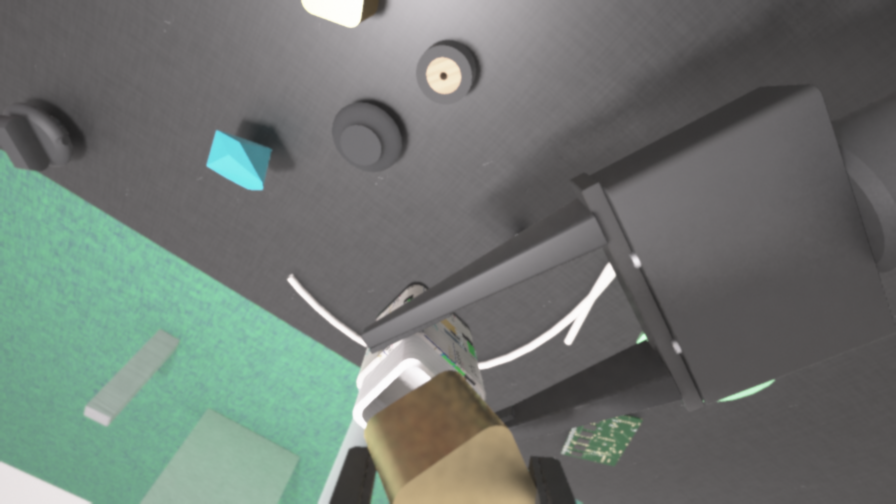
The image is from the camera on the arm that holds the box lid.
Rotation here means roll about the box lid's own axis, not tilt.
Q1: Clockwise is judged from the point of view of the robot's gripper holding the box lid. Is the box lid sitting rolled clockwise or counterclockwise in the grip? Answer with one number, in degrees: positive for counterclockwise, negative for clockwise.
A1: +28
